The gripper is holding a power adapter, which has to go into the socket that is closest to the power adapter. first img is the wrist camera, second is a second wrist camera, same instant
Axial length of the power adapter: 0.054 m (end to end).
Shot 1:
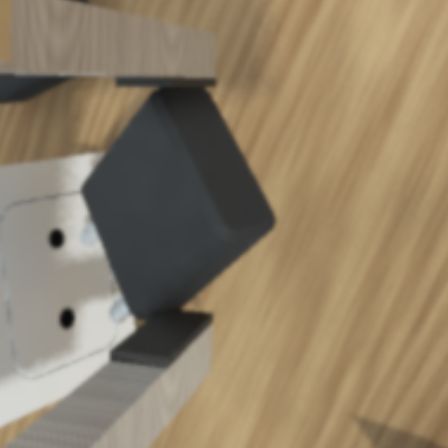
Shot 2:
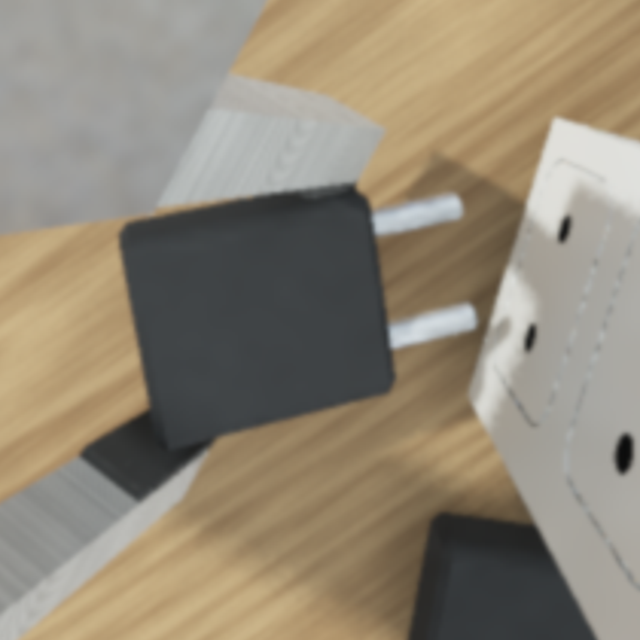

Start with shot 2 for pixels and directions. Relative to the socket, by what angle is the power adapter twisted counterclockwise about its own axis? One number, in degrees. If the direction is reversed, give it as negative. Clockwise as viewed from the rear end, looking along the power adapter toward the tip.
-1.2

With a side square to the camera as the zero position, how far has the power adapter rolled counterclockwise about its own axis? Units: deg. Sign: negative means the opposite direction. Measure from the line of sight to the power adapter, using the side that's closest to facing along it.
-21.5

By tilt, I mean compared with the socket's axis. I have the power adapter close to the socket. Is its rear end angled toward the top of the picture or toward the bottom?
Bottom

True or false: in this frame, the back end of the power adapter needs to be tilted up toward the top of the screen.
True

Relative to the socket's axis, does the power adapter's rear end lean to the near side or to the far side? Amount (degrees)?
5.6° to the near side

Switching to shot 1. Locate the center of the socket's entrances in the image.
[62, 278]

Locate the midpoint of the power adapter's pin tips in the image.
[101, 276]

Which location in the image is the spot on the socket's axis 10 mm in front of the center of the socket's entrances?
[89, 276]

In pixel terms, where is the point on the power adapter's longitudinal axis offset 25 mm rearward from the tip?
[148, 225]

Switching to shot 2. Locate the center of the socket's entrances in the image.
[547, 283]

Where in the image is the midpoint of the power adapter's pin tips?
[465, 260]

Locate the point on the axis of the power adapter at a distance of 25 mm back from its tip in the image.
[318, 294]

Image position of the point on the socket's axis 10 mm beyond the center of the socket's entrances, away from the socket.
[489, 267]

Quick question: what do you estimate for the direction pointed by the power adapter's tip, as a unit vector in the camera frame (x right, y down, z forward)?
[0.96, -0.18, 0.20]

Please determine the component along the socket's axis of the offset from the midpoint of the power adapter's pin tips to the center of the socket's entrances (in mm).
14

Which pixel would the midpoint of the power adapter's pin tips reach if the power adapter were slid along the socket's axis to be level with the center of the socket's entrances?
[547, 283]

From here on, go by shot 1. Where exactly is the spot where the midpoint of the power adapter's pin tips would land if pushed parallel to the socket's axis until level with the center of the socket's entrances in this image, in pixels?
[62, 278]
